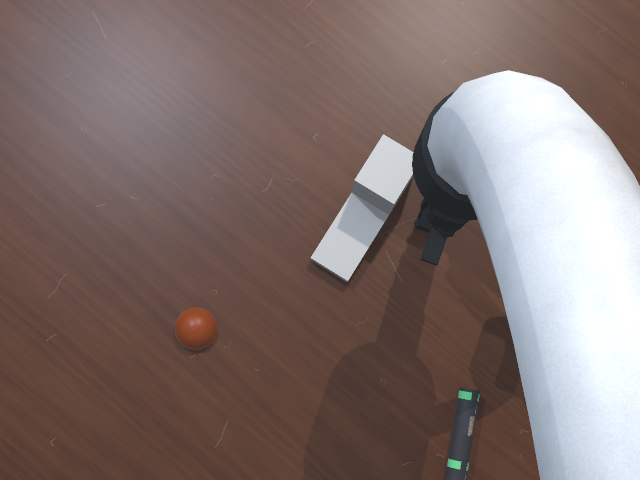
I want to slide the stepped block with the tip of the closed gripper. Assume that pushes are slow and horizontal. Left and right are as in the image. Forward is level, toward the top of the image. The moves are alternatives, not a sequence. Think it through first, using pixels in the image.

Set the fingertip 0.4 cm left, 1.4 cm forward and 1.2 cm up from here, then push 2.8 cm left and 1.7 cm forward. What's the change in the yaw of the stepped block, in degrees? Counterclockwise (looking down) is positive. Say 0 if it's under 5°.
Center of mass: (376, 192)
Path: (428, 192) to (392, 170)
Looking along the push, its line passes 2.0 cm right of the center of mass.
Pushing on the right turns it counterclockwise.
Answer: 24

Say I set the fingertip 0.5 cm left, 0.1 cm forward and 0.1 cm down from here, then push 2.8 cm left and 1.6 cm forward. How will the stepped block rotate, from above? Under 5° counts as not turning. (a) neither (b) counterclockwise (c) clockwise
Center of mass: (376, 192)
Path: (424, 212) to (389, 192)
Looking along the push, its line passes 0.6 cm right of the center of mass.
Pushing on the right turns it counterclockwise.
Answer: b
